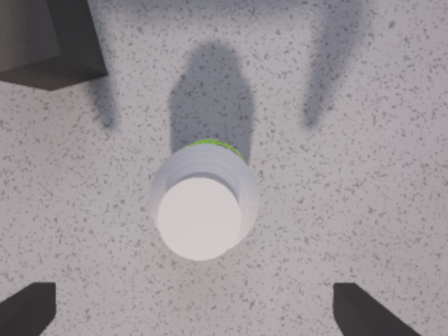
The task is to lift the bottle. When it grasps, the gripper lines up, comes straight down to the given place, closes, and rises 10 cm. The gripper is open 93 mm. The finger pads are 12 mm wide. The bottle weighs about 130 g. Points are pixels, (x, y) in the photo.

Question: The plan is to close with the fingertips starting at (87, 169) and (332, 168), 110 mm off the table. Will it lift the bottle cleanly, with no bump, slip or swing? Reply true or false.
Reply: false
